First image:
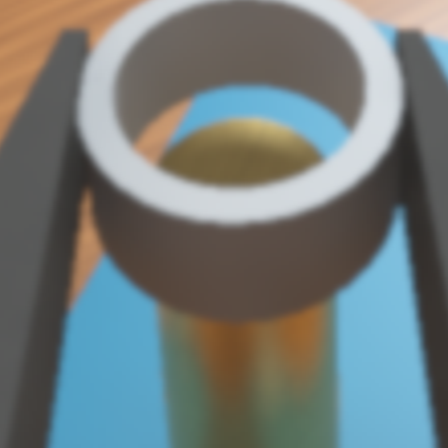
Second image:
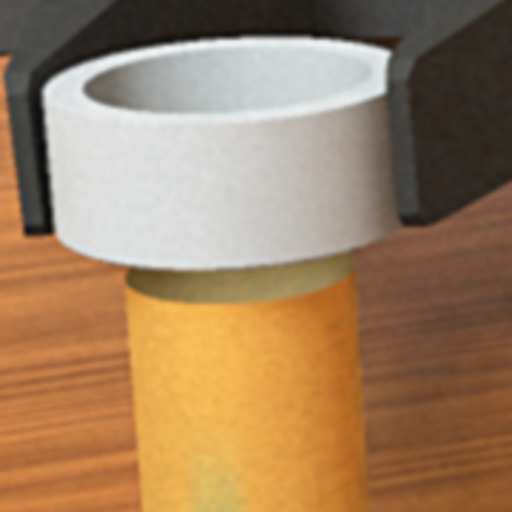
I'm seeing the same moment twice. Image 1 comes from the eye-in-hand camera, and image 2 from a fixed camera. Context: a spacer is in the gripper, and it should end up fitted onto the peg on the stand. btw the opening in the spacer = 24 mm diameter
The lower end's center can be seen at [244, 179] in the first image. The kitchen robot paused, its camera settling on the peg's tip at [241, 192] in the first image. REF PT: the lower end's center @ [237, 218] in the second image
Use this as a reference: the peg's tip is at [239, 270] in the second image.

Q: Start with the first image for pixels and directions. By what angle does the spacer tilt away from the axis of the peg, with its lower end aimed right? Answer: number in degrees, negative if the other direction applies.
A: 0
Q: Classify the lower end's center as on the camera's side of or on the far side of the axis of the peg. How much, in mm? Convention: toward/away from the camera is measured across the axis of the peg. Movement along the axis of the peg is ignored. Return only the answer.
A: camera's side, 2 mm
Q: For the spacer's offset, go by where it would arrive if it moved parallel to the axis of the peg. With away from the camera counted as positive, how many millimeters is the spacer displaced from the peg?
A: -2 mm
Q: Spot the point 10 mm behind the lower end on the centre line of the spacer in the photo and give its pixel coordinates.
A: [240, 99]
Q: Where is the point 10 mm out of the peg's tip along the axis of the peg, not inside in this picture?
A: [237, 115]
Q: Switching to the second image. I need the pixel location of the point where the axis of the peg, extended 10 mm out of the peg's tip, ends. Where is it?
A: [231, 154]
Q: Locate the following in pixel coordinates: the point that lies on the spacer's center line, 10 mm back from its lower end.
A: [229, 102]
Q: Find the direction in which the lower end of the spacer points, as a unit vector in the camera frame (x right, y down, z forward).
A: [0.05, 0.96, 0.28]
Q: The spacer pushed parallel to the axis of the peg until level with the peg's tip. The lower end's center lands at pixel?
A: [240, 263]
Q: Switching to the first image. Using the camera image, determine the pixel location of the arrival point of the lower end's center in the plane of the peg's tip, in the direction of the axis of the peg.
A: [246, 208]
